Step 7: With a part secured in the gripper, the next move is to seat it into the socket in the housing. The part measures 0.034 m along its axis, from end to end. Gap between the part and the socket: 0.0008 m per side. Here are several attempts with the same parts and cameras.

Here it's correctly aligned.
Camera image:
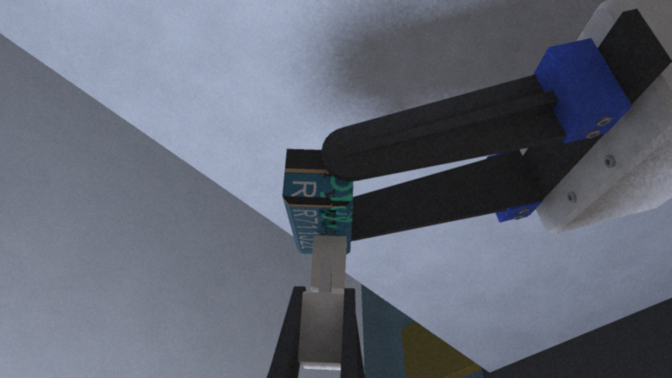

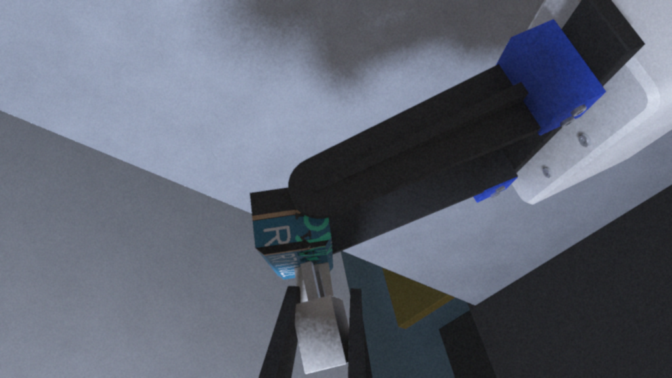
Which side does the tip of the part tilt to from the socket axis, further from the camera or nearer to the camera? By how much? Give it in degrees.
0 degrees

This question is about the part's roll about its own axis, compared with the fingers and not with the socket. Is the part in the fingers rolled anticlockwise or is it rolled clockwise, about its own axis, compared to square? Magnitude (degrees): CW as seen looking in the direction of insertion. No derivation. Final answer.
9 degrees anticlockwise

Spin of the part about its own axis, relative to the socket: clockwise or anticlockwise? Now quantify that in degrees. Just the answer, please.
9 degrees anticlockwise

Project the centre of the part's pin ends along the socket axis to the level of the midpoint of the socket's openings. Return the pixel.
x=309, y=257

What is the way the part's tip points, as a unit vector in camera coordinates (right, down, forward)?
[-0.23, -0.93, 0.29]

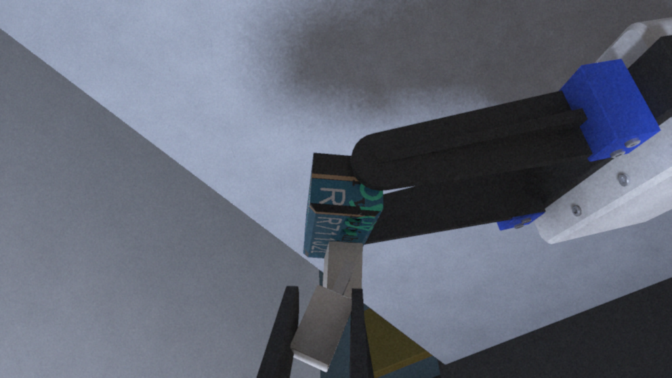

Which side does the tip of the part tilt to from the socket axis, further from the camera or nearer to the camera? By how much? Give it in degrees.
3 degrees further

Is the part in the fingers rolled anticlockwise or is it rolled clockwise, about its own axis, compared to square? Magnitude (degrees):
4 degrees clockwise

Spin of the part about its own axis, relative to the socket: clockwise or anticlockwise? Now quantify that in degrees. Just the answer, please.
3 degrees anticlockwise

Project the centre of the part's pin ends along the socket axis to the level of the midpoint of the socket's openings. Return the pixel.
x=350, y=231

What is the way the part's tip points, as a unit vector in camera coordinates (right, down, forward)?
[0.39, -0.83, 0.40]

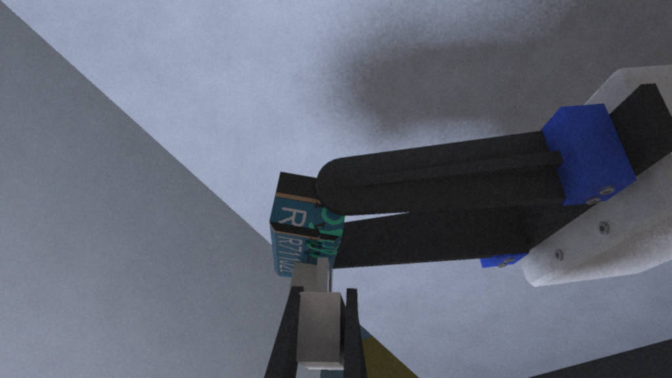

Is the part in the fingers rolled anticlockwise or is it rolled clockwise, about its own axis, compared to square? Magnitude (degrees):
5 degrees anticlockwise

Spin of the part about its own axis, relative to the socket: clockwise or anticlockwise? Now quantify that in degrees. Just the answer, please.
10 degrees anticlockwise

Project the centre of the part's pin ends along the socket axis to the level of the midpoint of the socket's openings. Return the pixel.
x=327, y=253

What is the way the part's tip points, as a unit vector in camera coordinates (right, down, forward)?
[0.02, -0.91, 0.42]
